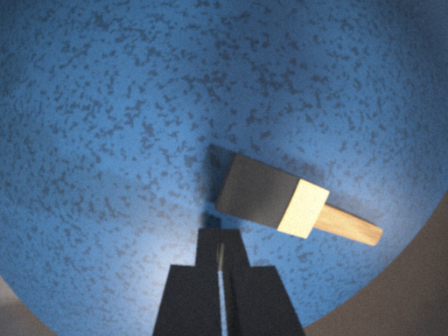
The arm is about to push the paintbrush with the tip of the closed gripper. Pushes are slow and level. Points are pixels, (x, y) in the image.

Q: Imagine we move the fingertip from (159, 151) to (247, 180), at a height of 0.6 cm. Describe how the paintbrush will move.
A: It slides along with almost no turn.
